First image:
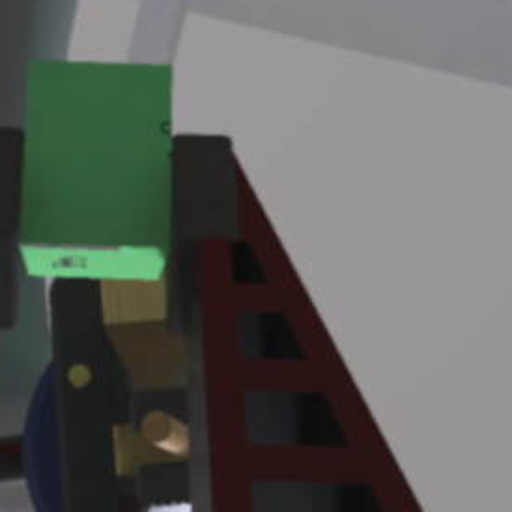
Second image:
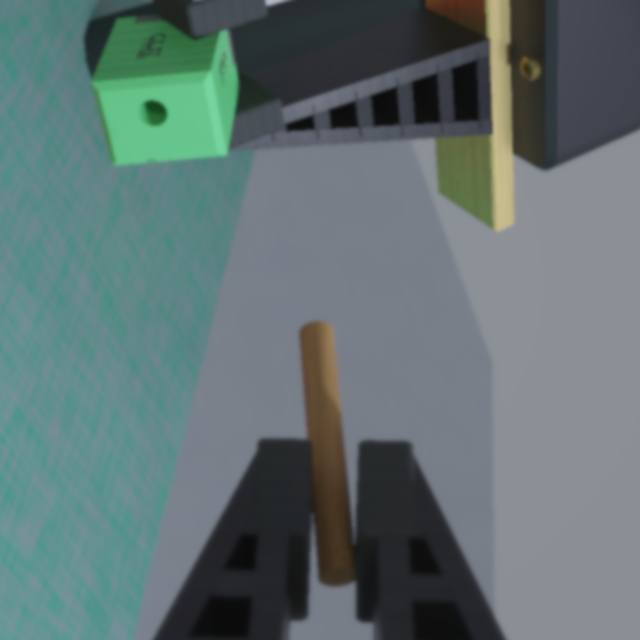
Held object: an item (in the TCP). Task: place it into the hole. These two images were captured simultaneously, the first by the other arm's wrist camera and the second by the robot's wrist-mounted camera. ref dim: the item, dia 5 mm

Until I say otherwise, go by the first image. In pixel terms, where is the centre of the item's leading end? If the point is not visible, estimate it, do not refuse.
(156, 427)
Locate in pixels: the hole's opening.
(81, 192)
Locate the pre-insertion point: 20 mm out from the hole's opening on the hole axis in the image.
(82, 218)
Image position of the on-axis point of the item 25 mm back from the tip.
(183, 440)
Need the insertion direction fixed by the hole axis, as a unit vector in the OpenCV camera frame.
[0.01, -0.35, -0.94]
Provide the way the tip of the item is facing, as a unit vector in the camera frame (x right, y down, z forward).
[-0.23, -0.41, -0.88]
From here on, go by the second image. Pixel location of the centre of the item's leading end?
(316, 331)
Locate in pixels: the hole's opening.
(153, 113)
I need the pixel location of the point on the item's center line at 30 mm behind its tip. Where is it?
(332, 515)
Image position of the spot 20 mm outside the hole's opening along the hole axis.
(135, 171)
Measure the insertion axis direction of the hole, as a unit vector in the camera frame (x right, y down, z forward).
[0.02, -0.59, 0.81]
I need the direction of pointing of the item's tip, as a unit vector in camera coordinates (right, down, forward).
[-0.07, -0.76, 0.65]
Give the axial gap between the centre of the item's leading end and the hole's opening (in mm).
48.4 mm
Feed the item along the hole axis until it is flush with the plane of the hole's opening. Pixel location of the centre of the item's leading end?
(323, 163)
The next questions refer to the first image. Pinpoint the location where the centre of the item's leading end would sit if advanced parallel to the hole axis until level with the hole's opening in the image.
(175, 420)
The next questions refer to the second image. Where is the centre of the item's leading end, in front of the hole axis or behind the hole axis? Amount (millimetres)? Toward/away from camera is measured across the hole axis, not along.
Behind, 4.1 mm
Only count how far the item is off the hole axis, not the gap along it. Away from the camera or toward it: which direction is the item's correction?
Toward the camera.
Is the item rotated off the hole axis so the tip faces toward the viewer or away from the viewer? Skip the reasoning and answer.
Toward
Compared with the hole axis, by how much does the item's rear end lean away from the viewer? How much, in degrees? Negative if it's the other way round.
12
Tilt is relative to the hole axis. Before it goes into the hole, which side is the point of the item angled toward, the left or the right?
It's angled toward the left.
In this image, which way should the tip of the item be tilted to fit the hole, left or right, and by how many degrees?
Right, 8 degrees
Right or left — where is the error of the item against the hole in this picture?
Right
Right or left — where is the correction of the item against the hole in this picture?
Left
